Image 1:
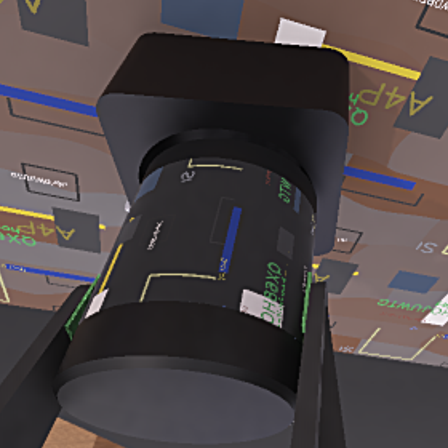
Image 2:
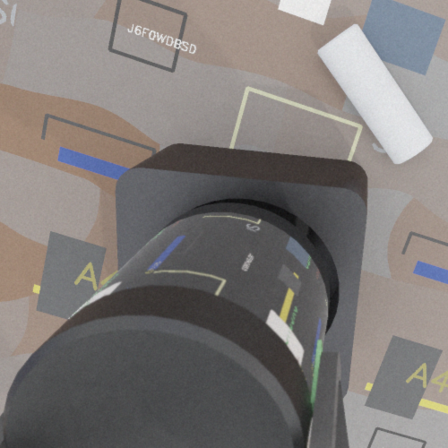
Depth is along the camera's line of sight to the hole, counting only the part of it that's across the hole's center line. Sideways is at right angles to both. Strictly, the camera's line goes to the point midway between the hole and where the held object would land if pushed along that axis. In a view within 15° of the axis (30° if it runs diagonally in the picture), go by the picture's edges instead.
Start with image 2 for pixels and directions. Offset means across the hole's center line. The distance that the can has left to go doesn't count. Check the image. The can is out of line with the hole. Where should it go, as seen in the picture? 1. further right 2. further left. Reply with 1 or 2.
1
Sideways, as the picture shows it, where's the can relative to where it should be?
Too far left
